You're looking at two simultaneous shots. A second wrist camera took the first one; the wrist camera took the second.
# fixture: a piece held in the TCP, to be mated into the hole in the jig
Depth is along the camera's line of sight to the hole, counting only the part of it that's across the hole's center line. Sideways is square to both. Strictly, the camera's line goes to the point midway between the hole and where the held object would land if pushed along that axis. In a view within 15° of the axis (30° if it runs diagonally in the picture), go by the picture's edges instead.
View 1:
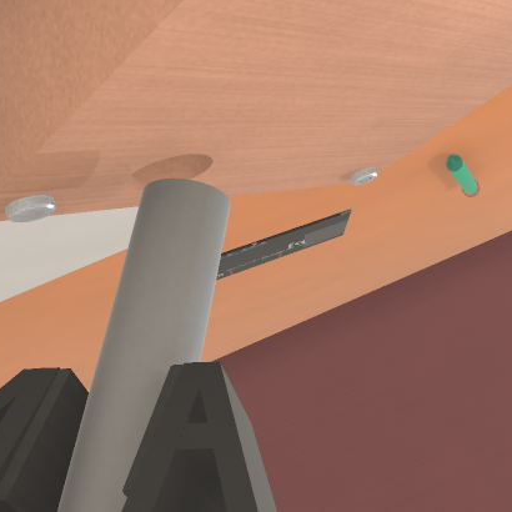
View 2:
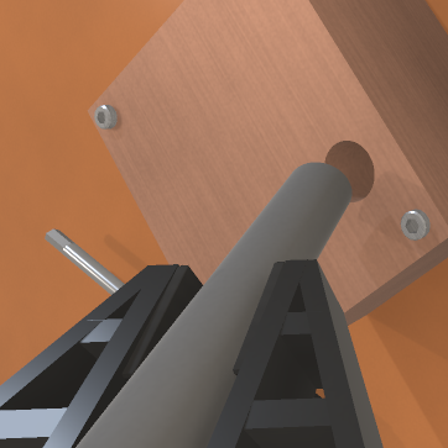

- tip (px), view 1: (187, 198)
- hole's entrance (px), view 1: (170, 172)
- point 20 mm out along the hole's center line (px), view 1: (214, 295)
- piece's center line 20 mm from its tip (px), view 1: (157, 331)
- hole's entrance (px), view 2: (348, 171)
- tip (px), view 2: (320, 189)
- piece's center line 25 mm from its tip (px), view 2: (261, 276)
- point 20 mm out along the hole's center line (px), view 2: (264, 193)
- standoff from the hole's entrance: 0.0057 m
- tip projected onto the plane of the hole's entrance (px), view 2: (341, 183)
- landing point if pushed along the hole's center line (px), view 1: (175, 163)

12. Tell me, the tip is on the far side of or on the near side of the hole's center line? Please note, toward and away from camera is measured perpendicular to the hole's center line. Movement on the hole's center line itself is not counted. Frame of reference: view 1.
near side

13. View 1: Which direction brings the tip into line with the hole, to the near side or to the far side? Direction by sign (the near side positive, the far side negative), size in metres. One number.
-0.0030

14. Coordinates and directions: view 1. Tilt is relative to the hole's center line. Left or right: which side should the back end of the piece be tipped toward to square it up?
Right

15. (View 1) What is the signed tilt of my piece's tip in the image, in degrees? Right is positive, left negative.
26°

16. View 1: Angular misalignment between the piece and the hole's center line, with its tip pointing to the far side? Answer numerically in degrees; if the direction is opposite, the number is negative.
13

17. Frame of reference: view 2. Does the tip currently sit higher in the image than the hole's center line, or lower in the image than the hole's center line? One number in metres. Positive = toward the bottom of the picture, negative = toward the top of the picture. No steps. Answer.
0.0019

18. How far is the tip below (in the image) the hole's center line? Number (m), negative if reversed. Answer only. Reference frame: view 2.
0.0019
